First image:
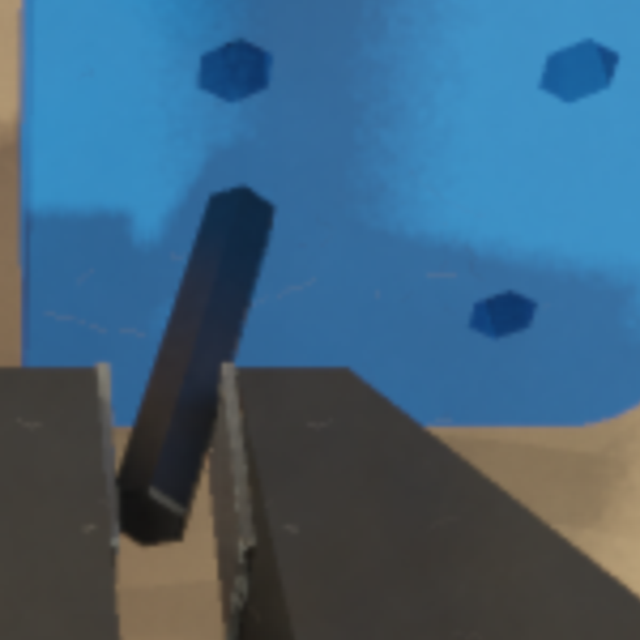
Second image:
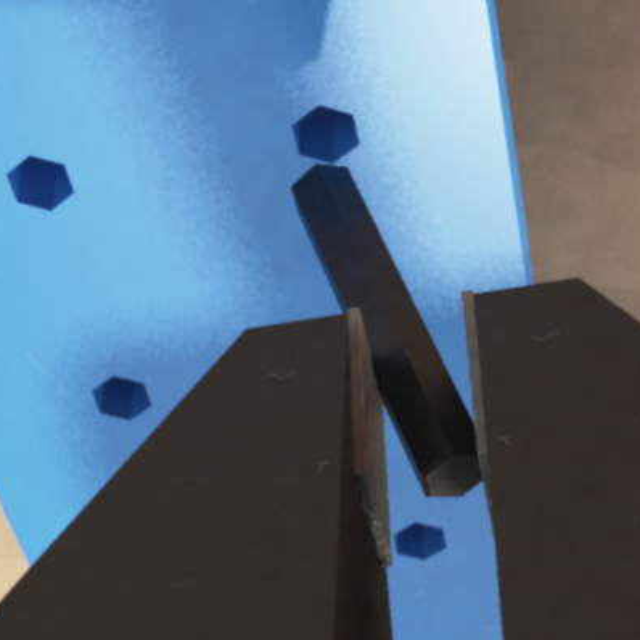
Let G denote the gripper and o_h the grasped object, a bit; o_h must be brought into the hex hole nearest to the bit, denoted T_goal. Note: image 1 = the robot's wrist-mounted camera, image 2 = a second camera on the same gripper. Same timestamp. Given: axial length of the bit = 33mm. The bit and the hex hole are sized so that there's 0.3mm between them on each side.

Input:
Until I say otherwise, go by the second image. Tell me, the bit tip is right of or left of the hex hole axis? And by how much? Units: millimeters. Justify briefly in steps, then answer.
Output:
Leading end at (320, 186), hex hole at (325, 134)
Gap along the axis ≈ 12.2 mm
Pushed straight in, it lands at (320, 103)
Its miss has a component of 5.3 px left
Scale that way ≈ 11.25 px/mm
Offset = 5.3 / 11.25 = 0.5 mm
So: Left, 0.5 mm
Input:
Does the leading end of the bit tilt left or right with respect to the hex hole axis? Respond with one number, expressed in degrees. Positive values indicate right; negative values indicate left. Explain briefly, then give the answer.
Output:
Leading end at (320, 186)
30 mm back along its center line: (442, 444)
If it were straight, that would be at (322, 440)
The difference has a component of 120.4 px right
At about 14.06 px/mm, that's 120.4 / 14.06 = 8.6 mm
Its back end leans asin(8.6 / 30) = 17° that way, so its leading end points left
So: -17
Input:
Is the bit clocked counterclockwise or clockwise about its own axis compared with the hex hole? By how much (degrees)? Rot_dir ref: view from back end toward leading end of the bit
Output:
0°
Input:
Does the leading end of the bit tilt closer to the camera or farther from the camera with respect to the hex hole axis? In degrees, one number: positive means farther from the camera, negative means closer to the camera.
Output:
-3
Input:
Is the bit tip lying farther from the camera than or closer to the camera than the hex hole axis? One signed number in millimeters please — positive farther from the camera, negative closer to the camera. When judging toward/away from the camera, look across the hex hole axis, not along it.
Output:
-3.3
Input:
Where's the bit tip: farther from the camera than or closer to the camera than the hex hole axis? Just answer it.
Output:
Closer
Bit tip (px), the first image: (241, 212)
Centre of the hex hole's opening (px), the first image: (235, 71)
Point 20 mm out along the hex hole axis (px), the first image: (256, 255)
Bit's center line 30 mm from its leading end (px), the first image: (156, 487)
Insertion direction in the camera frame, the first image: [0.00, -0.80, 0.60]
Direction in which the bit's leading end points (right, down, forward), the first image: [0.27, -0.70, 0.66]
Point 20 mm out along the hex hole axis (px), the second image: (327, 276)
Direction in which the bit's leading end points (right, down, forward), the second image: [-0.27, -0.71, 0.65]
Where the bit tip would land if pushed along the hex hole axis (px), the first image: (229, 104)
